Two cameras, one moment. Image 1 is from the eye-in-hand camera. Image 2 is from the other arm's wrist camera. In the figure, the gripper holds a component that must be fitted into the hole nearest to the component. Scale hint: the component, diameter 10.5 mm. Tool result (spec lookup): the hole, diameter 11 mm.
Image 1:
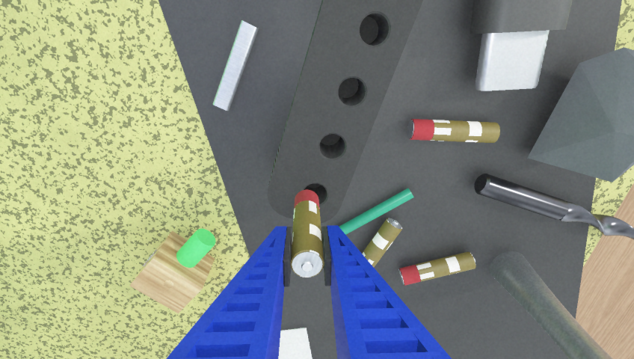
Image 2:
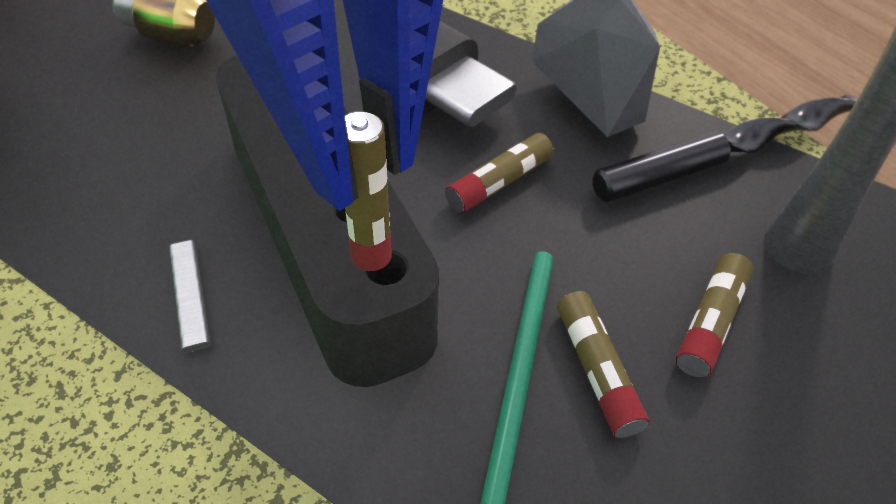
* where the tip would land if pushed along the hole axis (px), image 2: (372, 272)
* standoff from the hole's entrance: 7.0 mm

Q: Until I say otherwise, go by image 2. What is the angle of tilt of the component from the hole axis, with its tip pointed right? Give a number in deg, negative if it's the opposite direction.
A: 0
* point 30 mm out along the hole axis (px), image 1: (317, 230)
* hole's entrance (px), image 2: (386, 267)

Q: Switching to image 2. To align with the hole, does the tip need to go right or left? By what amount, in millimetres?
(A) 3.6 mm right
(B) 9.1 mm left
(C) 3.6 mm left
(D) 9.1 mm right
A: A
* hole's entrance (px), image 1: (315, 195)
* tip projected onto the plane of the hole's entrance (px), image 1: (306, 193)
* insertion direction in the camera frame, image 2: [-0.02, 0.64, 0.77]
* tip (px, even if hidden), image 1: (306, 200)

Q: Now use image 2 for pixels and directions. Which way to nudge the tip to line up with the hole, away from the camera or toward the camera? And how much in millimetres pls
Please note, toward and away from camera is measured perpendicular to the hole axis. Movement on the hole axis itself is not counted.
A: away, 1.5 mm

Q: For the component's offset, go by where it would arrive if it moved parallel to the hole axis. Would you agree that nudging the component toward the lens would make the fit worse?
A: Yes
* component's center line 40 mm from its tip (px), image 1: (307, 256)
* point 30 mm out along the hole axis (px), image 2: (380, 189)
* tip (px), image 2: (371, 256)
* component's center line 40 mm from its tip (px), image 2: (361, 140)
